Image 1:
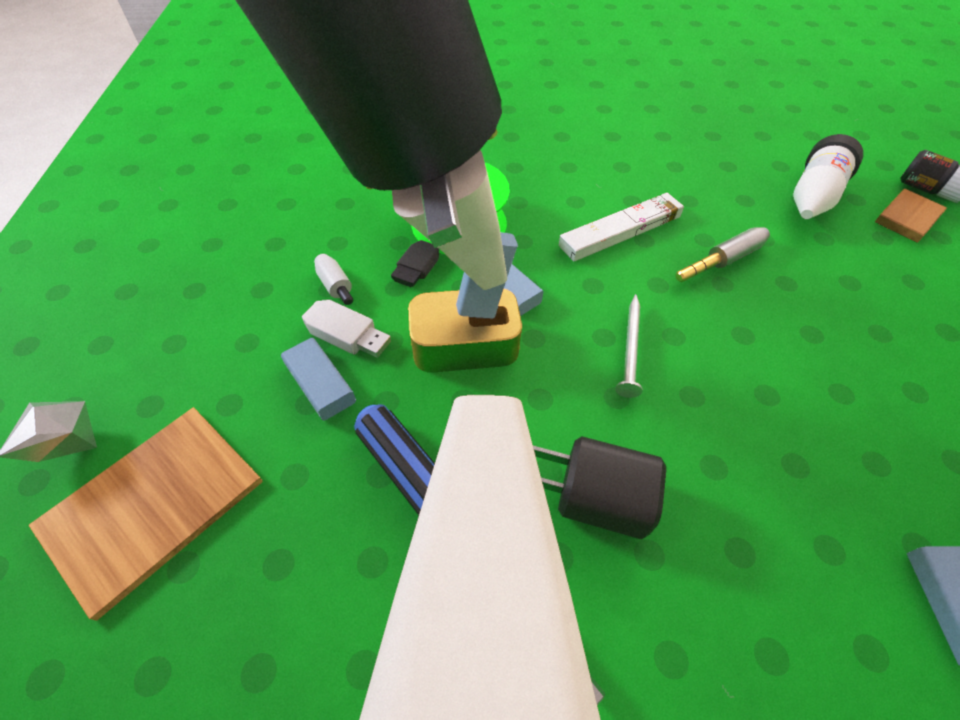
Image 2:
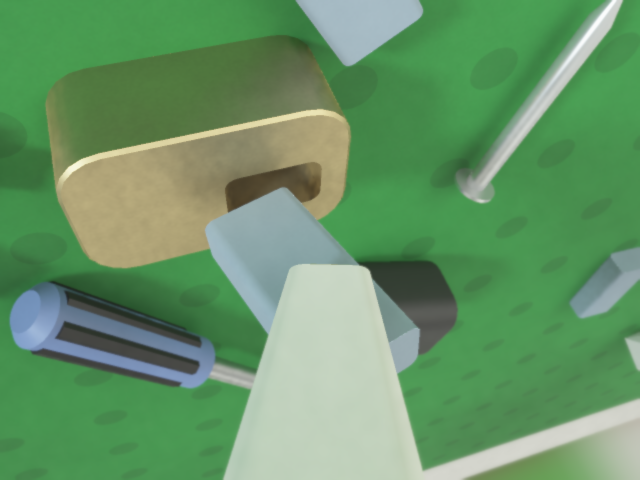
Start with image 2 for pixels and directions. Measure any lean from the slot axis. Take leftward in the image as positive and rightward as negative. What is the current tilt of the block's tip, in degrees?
15°
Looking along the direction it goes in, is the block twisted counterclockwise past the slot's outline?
Yes.
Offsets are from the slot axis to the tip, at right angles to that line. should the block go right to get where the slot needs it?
yes
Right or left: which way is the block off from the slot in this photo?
It's off to the left.
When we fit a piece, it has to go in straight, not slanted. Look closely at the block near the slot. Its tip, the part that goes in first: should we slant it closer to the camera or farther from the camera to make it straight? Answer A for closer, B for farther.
A
